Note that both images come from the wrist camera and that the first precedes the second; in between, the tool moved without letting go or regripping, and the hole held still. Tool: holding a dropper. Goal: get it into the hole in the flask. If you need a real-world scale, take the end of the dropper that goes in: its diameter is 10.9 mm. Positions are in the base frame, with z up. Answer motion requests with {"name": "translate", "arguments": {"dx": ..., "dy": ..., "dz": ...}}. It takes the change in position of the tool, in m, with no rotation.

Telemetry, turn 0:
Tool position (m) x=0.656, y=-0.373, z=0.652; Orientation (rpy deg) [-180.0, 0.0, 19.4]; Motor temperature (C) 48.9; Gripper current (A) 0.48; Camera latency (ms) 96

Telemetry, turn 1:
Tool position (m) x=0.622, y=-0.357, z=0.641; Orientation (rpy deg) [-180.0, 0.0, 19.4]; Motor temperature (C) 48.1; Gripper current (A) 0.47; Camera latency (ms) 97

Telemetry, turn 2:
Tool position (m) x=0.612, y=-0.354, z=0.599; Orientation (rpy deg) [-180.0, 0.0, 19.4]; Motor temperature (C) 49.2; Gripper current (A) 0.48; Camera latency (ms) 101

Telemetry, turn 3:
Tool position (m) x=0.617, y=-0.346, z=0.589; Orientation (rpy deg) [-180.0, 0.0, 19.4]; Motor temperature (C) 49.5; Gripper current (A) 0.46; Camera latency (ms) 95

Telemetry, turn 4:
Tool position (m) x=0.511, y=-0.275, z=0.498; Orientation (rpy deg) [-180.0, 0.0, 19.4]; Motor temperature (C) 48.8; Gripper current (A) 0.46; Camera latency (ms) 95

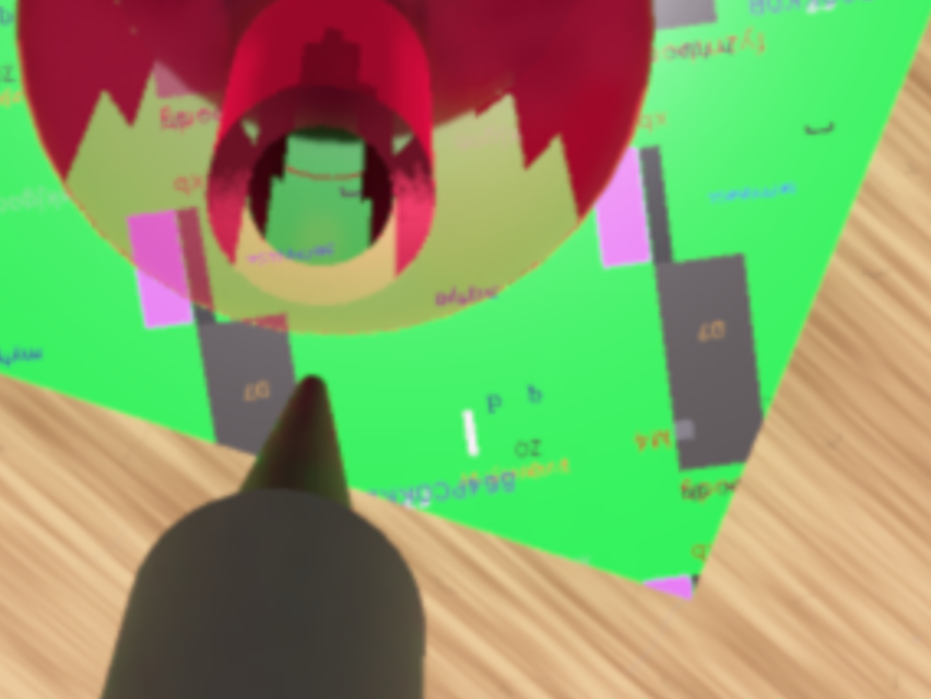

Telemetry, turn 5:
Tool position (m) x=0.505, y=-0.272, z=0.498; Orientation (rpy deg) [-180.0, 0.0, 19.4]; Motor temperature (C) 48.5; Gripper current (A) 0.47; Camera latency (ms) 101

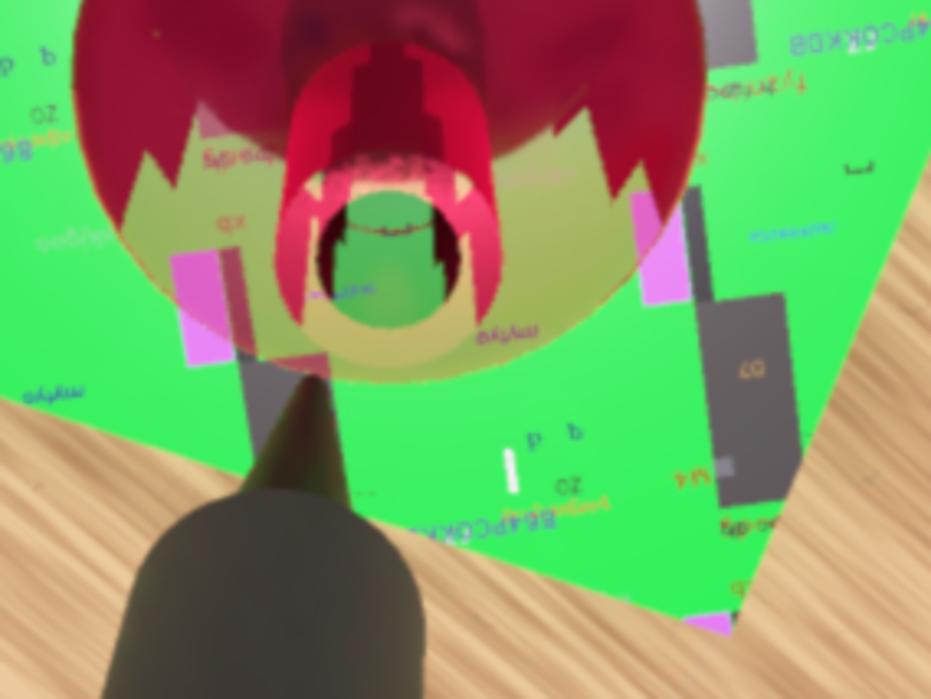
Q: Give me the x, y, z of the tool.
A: x=0.505, y=-0.272, z=0.498

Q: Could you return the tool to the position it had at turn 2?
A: {"name": "translate", "arguments": {"dx": 0.107, "dy": -0.082, "dz": 0.101}}

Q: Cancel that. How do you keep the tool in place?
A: {"name": "translate", "arguments": {"dx": 0.000, "dy": 0.000, "dz": 0.000}}

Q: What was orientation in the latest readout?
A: [-180.0, 0.0, 19.4]
